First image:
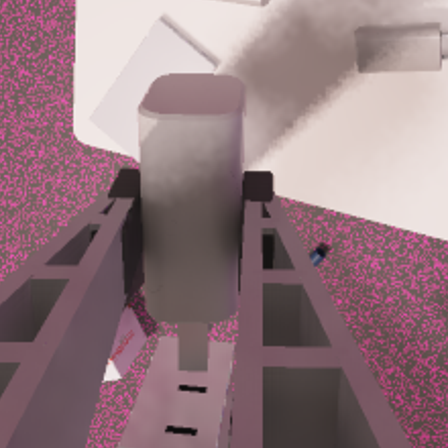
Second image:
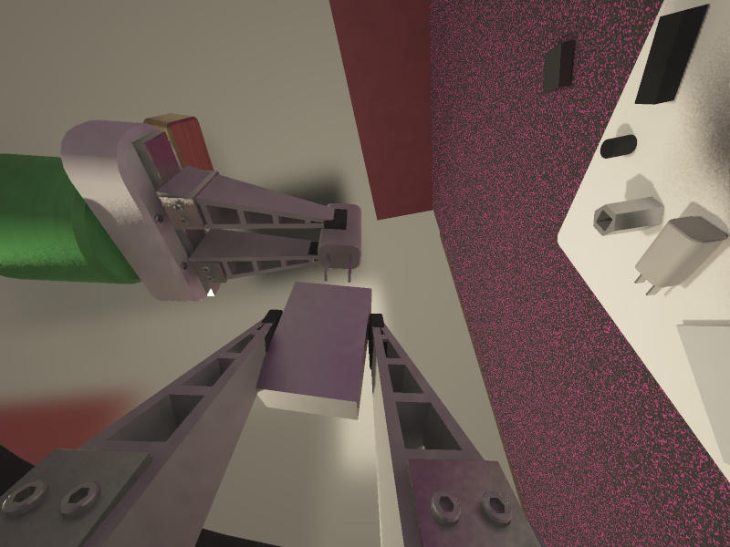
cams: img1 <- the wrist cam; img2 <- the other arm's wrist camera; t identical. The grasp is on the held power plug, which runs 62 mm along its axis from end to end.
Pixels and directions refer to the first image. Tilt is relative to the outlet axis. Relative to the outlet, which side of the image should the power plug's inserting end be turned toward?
Left
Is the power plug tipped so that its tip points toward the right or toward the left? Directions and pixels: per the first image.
Its tip points toward the right.
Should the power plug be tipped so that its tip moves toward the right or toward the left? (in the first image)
Its tip should move toward the left.
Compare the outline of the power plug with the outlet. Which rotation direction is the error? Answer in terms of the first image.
Counterclockwise
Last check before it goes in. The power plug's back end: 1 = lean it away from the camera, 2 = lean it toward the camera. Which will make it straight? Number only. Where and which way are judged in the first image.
1
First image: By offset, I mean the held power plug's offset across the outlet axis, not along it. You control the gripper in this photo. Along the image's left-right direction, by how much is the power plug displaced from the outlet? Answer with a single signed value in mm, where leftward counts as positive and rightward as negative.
-1 mm
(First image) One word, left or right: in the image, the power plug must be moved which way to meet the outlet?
left
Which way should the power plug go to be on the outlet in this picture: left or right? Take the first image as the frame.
left
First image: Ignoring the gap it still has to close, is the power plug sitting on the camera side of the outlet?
No
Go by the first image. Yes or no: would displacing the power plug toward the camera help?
Yes
